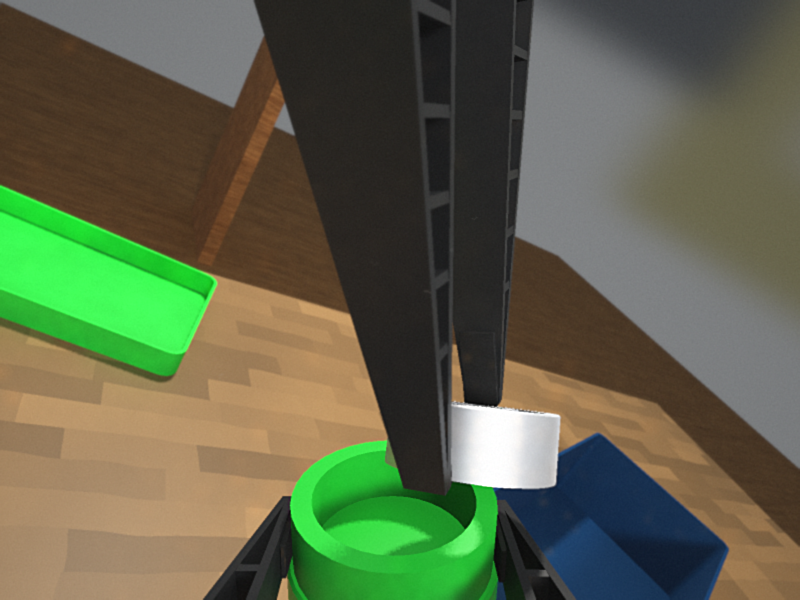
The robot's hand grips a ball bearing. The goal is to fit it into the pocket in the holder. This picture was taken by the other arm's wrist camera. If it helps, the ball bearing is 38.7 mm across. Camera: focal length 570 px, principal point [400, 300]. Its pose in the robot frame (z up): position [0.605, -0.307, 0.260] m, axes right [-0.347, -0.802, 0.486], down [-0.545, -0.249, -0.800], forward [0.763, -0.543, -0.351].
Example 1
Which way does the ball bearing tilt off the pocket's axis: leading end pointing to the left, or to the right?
Left

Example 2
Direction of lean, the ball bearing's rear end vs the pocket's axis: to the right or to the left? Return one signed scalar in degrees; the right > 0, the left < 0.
3

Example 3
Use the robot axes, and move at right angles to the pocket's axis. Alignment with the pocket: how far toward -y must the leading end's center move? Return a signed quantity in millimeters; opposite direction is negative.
-12.3

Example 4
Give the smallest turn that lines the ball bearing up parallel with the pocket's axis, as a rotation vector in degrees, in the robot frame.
[-14, -19, 13]

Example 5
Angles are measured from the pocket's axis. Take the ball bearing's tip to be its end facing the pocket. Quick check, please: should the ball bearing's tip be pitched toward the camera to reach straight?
No

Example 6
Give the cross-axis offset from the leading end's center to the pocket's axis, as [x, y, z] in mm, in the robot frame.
[8.7, 12.3, -8.2]

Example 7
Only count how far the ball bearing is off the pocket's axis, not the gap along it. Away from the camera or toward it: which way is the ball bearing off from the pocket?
toward

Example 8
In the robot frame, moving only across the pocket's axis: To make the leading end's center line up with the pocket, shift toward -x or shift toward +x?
+x

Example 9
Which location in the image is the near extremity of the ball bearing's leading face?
[477, 484]

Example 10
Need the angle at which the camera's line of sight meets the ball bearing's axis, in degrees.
83 degrees

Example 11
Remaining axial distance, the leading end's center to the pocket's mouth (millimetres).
9.5 mm

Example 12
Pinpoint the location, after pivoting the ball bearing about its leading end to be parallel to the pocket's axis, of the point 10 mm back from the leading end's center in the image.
[471, 431]

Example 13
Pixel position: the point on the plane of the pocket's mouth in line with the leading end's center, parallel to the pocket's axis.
[466, 505]
